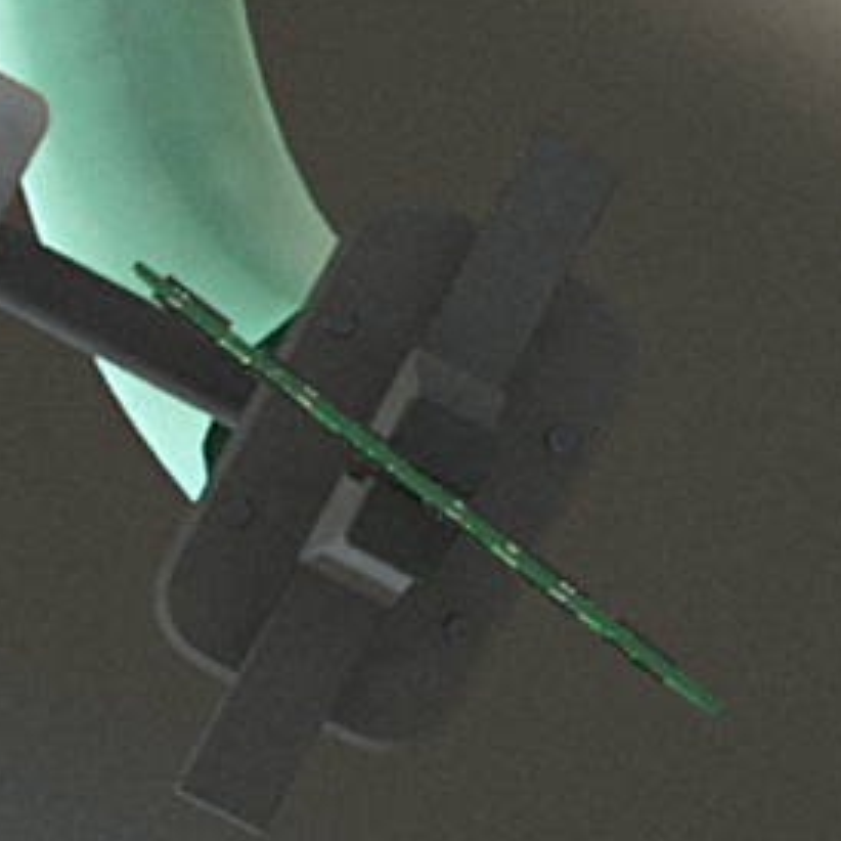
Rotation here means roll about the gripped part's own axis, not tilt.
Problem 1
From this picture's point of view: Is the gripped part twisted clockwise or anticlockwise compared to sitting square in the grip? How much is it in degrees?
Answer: 9.3° clockwise

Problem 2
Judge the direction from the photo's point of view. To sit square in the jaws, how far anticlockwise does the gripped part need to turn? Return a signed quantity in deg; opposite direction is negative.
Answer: 9.3

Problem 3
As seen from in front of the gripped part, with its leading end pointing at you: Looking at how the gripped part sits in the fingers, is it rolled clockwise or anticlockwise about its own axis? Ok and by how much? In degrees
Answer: 9.3° clockwise

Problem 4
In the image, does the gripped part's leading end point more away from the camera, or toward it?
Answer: Toward

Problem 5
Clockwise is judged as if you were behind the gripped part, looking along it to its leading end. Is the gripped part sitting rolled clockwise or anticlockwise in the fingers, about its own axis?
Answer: Anticlockwise
